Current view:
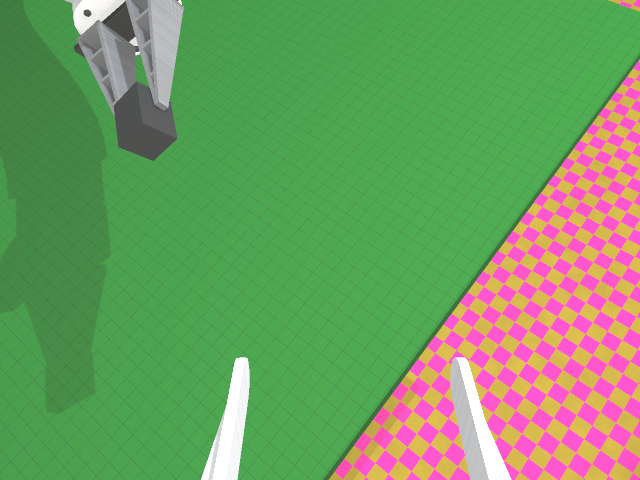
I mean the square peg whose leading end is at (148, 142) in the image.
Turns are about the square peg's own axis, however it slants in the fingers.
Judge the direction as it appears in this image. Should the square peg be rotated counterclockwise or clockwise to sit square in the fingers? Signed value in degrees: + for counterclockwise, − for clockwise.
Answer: -8
